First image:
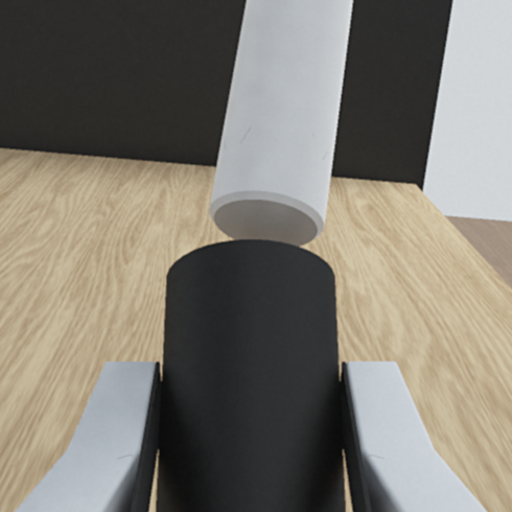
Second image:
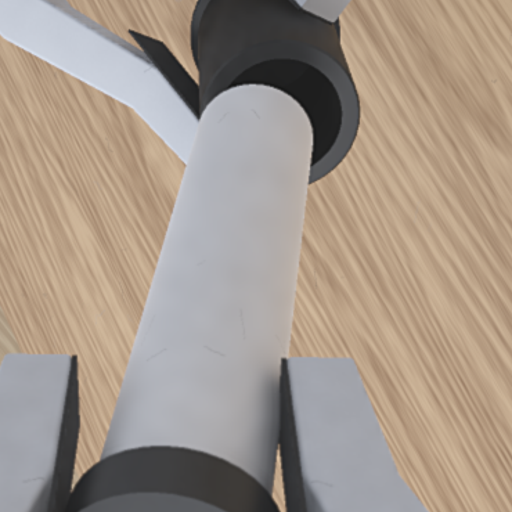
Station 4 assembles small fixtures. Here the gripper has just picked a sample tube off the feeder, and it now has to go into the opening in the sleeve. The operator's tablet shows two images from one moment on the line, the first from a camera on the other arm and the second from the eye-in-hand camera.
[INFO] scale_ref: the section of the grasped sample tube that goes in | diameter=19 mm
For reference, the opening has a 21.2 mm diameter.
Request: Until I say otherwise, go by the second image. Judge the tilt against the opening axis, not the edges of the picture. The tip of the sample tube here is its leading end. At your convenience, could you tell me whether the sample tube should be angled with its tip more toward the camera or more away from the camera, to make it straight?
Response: Away
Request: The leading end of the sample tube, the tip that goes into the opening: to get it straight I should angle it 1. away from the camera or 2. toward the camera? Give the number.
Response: 1
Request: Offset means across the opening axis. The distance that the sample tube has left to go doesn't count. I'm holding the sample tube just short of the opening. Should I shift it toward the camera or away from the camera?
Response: I should shift it away from the camera.
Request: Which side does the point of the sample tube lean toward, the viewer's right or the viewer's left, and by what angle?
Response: The viewer's right, 8.6°
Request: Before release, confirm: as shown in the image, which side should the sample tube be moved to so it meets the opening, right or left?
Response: Right
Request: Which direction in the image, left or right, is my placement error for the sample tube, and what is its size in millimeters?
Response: Left, 5 mm
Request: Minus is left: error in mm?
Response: -5 mm
